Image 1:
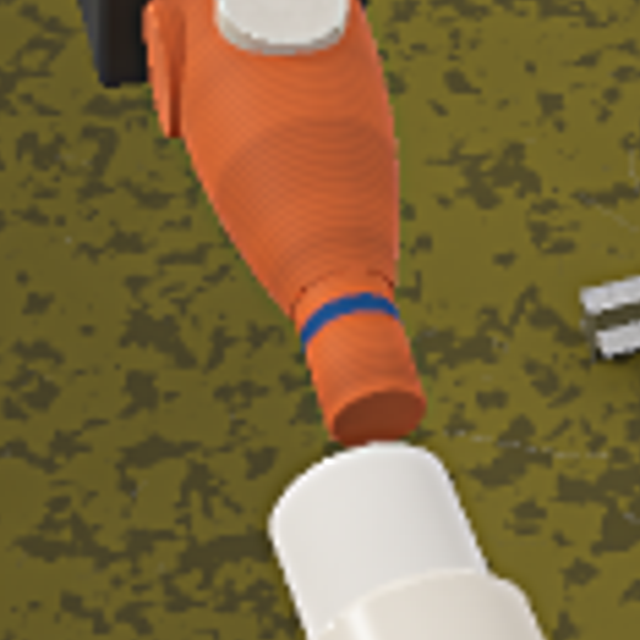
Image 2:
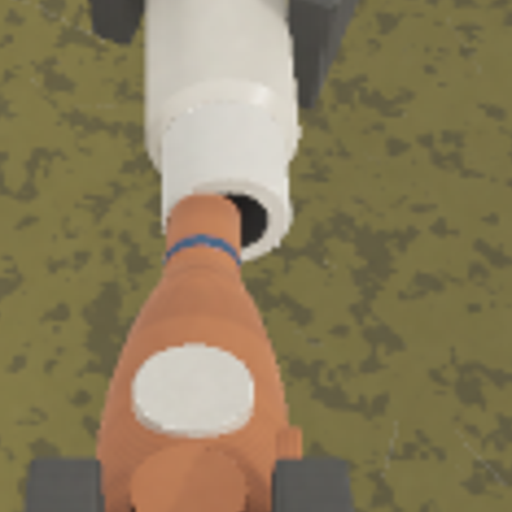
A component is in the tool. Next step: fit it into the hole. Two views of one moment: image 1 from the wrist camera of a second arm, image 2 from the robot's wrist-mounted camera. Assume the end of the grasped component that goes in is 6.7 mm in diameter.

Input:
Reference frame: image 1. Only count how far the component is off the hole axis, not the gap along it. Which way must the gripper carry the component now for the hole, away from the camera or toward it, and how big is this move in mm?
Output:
Away from the camera, 2.9 mm.
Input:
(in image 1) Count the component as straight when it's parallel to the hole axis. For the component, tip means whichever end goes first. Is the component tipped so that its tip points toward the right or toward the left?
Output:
Its tip points toward the left.
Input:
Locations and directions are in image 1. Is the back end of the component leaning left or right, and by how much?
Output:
Right, 5°
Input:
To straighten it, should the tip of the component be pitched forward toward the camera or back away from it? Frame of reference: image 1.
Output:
The tip should be pitched forward toward the camera.
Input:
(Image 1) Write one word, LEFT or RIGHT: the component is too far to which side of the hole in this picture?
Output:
RIGHT
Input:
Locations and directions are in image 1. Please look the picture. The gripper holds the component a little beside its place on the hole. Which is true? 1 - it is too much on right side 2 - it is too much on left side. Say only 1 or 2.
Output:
1
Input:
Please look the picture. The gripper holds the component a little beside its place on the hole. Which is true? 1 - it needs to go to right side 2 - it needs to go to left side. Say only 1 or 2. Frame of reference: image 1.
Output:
2
